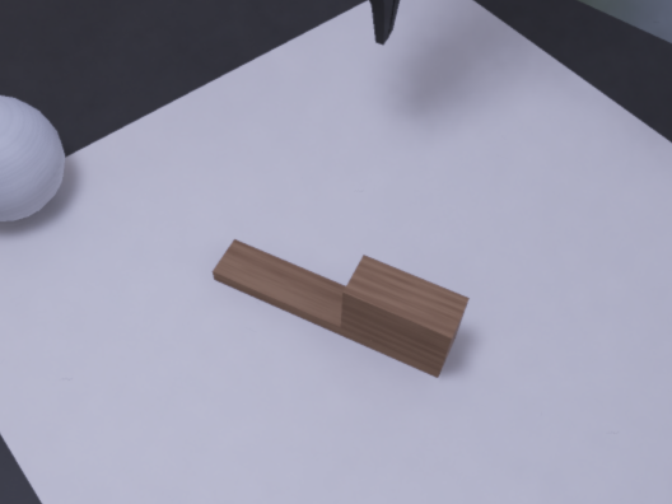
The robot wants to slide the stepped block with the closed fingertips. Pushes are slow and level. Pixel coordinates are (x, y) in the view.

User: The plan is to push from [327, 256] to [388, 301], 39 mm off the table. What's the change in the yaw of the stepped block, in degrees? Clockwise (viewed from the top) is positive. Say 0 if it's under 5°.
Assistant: 0
